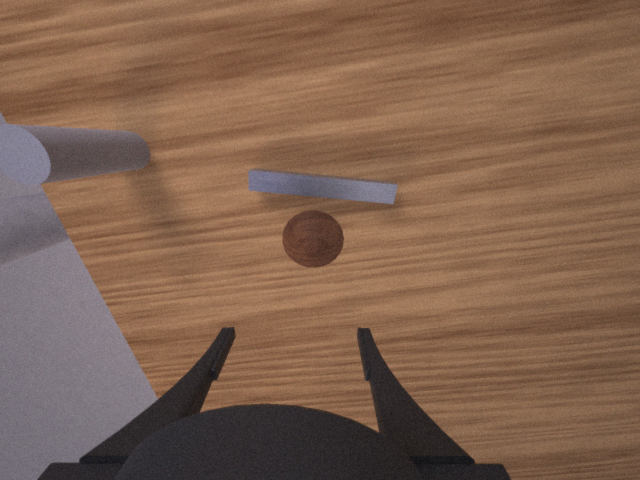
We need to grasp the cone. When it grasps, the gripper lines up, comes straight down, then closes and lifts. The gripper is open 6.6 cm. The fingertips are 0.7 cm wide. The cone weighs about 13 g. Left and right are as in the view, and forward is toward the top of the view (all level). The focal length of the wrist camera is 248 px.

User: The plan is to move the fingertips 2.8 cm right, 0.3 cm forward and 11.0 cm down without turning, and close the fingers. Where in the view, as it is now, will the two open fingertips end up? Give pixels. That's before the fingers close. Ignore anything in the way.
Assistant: (300, 246) and (369, 247)

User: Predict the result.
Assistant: A finger hits the cone on the way in.

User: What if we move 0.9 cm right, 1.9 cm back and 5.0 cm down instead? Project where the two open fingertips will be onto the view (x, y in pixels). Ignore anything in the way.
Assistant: (271, 304) and (357, 305)

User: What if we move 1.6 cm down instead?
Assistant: (243, 312) and (353, 313)

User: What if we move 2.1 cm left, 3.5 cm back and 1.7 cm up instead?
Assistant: (193, 405) and (318, 406)

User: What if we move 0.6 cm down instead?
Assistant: (238, 323) and (355, 324)
